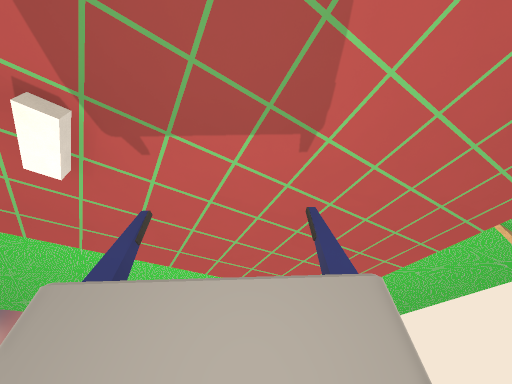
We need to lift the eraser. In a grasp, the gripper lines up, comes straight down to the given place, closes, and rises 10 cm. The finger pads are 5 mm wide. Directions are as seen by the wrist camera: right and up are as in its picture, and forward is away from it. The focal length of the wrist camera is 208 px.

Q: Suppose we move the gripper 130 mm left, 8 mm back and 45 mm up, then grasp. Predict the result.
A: It's held firmly, and lifts cleanly.
